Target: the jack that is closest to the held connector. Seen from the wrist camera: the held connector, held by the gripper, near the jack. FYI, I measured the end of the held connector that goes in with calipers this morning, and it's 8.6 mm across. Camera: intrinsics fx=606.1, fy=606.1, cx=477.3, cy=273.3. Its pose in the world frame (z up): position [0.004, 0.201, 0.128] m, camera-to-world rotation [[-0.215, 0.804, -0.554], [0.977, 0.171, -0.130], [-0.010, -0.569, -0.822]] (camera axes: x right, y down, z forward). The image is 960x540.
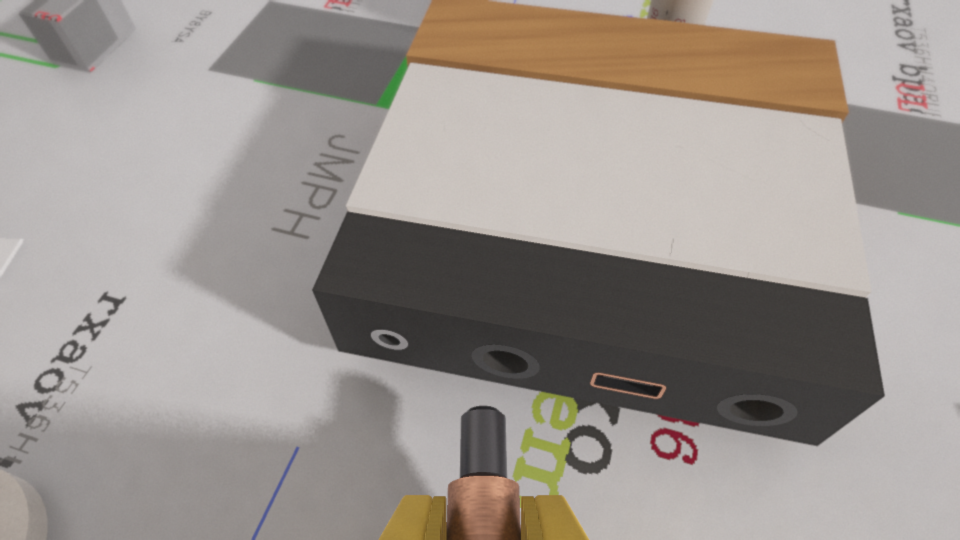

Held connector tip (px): [483, 411]
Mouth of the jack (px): [505, 362]
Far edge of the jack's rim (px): [503, 371]
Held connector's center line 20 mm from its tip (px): [483, 522]
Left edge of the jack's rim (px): [482, 356]
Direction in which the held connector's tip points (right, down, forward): [0.00, -0.82, 0.58]
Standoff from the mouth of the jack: 0.011 m
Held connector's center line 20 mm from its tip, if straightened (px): [458, 519]
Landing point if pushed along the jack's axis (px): [494, 360]

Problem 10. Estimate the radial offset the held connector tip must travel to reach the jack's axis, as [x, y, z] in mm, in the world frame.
[0.0, 2.1, 0.0]

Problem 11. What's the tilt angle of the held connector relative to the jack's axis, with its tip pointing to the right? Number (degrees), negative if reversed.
-12

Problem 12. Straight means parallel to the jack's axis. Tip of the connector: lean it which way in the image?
Right

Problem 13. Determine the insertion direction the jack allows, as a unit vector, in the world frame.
[-1.00, 0.00, 0.00]
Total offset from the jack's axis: 0.002 m
